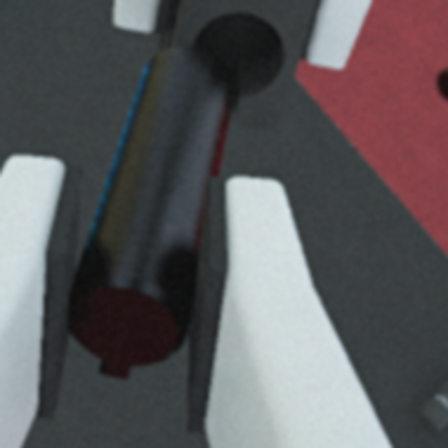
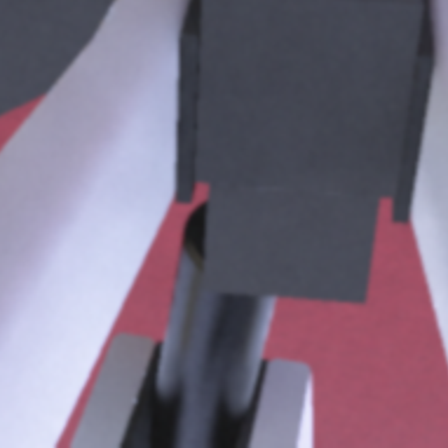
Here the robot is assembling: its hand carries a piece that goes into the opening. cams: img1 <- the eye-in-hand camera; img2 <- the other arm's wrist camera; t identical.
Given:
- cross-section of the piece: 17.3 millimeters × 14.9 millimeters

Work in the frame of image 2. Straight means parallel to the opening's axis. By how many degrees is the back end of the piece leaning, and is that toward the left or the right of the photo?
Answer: 6°, toward the left.
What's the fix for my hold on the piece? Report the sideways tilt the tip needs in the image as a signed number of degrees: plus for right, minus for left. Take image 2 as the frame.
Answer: -6°
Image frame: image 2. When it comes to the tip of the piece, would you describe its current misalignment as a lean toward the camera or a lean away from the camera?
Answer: Toward
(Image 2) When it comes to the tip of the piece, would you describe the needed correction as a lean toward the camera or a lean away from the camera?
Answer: Away
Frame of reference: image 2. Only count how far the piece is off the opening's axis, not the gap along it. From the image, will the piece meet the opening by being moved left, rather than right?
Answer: No
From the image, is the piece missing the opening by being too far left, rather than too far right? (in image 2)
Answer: Yes
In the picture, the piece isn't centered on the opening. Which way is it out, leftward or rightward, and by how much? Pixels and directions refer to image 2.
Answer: Leftward, 7.0 mm
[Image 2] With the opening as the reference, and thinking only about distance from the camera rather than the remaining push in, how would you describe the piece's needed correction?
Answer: Closer to the camera
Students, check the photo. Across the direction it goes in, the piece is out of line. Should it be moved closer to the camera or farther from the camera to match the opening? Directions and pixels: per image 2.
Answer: Closer
